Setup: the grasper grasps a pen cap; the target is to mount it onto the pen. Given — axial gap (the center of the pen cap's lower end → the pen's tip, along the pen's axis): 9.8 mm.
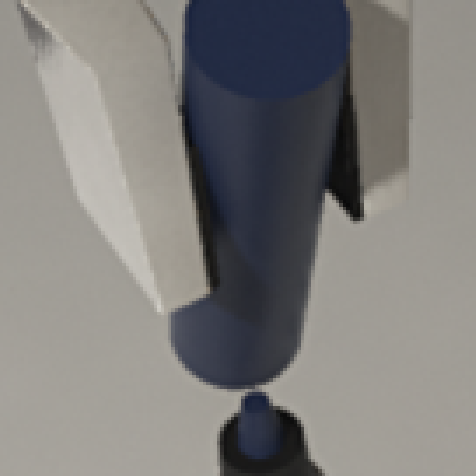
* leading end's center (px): (236, 328)
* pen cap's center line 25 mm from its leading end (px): (248, 207)
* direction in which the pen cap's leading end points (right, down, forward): [-0.07, 0.52, 0.85]
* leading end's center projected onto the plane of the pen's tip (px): (246, 396)
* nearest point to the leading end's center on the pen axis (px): (245, 332)
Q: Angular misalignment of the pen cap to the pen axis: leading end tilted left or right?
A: left
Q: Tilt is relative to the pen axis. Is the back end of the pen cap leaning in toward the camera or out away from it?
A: toward
